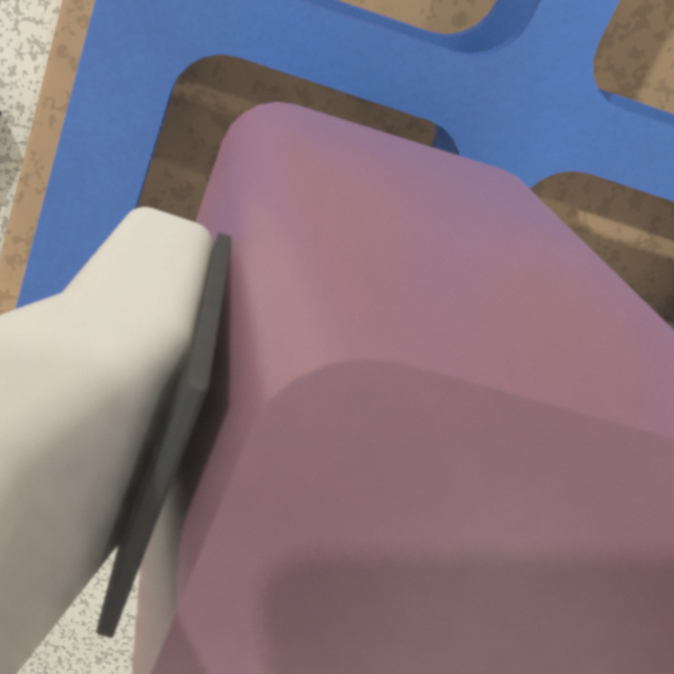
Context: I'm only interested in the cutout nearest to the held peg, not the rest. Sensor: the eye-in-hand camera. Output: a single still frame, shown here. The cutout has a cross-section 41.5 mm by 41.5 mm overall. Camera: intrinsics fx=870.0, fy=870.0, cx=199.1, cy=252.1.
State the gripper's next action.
Swing the held peg's back end 3° left, pivoting on its leading end. Shift the held peg 0.0067 m left and 0.0038 m toward the camera. Then slide it straight in.
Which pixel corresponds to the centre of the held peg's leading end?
(339,282)
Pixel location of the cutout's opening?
(281,225)
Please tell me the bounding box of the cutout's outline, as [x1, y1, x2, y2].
[105, 39, 477, 383]
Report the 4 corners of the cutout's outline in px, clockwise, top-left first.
(186,39), (477,136), (363,383), (105,304)
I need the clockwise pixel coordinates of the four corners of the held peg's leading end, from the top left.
(240,87), (553,185), (421,443), (144,370)
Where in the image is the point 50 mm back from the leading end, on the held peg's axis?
(436,566)
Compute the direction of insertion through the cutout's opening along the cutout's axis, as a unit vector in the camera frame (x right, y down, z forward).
[0.06, -0.39, 0.92]
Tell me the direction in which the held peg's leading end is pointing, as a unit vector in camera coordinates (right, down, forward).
[-0.01, -0.41, 0.91]
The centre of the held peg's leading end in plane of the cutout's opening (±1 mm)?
No
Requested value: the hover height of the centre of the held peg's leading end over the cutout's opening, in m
0.0134 m
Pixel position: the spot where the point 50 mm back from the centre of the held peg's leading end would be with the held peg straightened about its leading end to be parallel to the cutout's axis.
(396,557)
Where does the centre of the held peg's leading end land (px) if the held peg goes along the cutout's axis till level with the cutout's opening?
(331,242)
